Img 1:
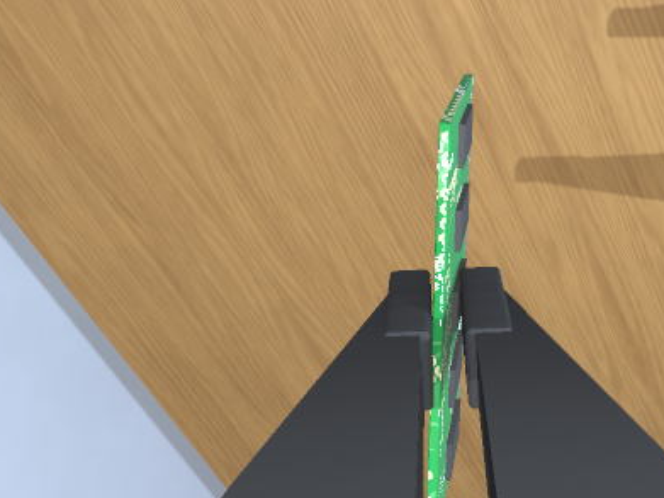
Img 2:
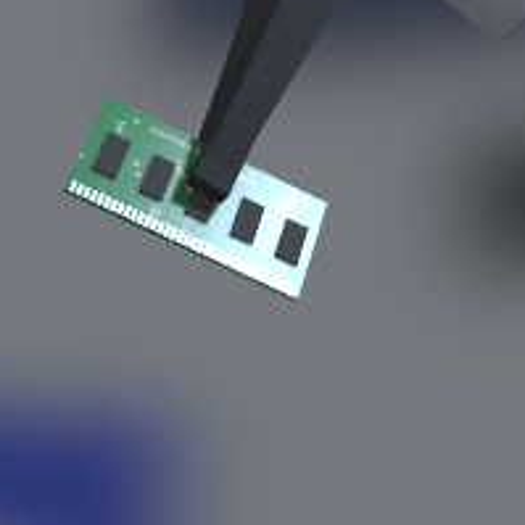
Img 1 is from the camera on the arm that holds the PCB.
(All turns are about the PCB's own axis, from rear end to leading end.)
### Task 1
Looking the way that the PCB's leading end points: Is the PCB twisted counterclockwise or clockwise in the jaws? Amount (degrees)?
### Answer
Clockwise, 4.5°
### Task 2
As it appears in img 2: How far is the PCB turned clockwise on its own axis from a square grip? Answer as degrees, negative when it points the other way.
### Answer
-4.5
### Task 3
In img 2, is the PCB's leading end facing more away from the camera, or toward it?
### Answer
Toward
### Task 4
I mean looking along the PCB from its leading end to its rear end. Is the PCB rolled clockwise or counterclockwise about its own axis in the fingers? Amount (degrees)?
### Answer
Counterclockwise, 4.5°
